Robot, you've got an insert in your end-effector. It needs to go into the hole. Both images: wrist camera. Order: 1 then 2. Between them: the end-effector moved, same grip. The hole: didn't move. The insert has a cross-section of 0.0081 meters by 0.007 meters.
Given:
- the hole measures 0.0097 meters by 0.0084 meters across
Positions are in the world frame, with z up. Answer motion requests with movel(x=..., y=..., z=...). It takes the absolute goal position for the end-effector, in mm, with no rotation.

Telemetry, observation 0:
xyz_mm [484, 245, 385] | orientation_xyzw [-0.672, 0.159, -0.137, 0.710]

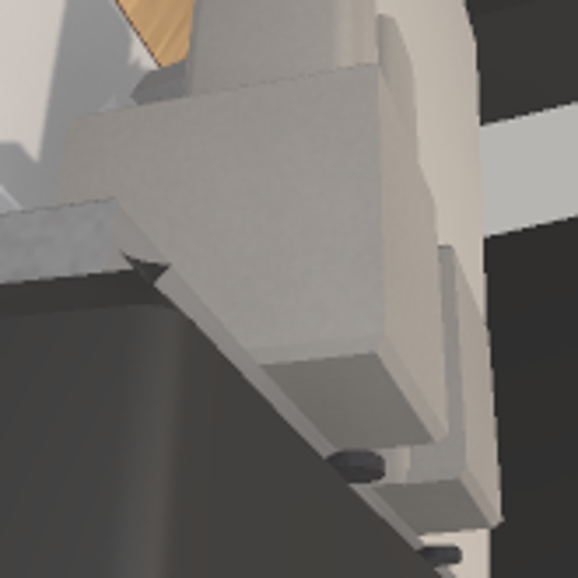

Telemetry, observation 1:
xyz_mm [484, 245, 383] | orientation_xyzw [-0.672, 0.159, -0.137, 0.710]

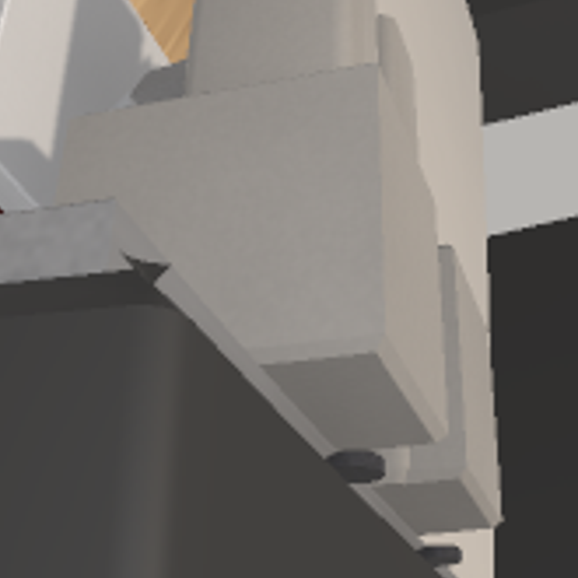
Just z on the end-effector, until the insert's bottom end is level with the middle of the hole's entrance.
movel(x=484, y=245, z=379)

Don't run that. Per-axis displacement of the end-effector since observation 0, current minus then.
[0, 0, -2]

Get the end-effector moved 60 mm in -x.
movel(x=424, y=245, z=383)

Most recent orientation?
[-0.672, 0.159, -0.137, 0.710]
